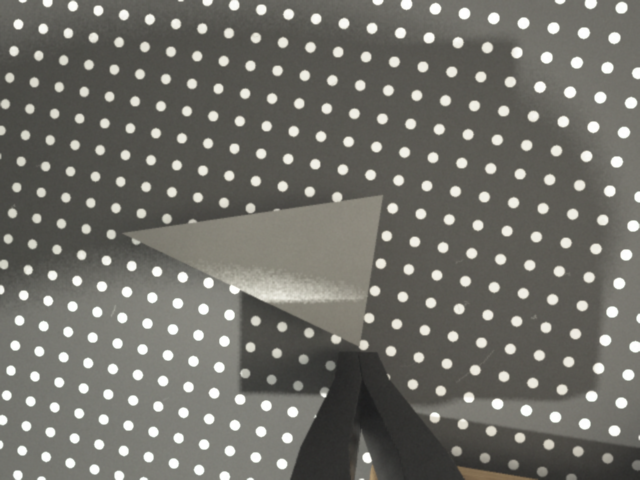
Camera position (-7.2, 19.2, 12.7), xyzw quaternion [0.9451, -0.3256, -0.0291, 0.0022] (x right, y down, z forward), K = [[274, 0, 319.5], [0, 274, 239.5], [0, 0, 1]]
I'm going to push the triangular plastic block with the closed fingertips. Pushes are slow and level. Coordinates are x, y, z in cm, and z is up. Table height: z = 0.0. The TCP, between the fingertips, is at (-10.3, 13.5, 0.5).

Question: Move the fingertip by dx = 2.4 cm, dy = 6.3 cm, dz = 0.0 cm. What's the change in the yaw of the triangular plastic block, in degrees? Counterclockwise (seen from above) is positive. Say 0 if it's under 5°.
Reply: 48

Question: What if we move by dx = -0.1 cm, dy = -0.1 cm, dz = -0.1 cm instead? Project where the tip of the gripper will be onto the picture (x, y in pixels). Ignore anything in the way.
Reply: (356, 378)
